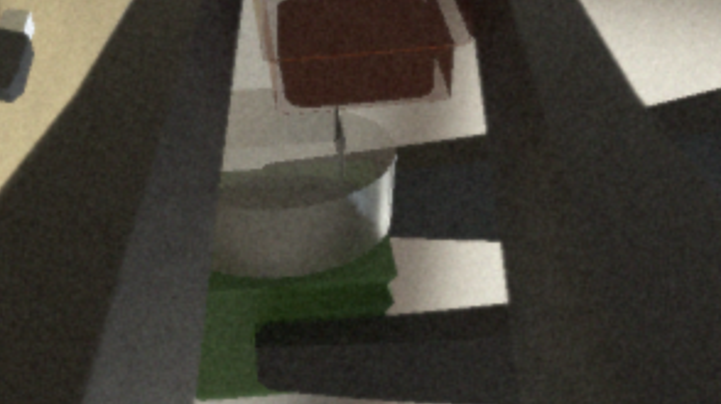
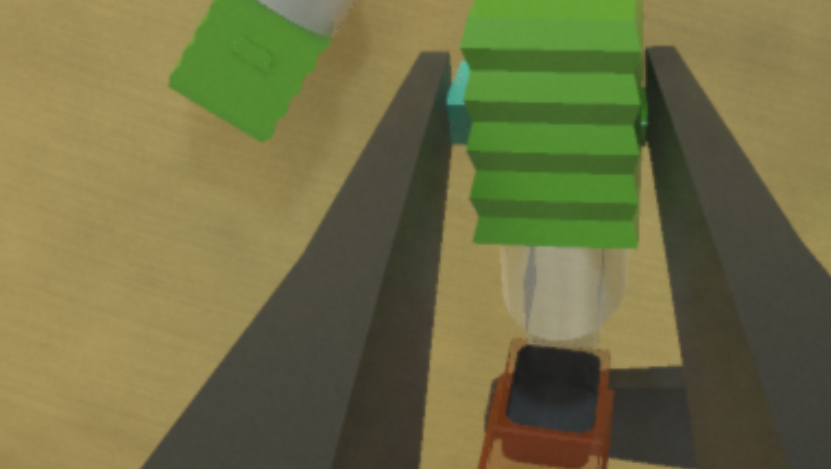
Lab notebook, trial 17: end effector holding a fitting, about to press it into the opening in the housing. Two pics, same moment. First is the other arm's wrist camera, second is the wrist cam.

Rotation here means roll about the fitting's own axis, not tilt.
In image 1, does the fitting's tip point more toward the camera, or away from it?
Toward

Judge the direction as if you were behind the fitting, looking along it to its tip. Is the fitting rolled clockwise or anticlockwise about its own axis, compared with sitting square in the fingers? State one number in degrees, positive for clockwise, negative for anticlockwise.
6
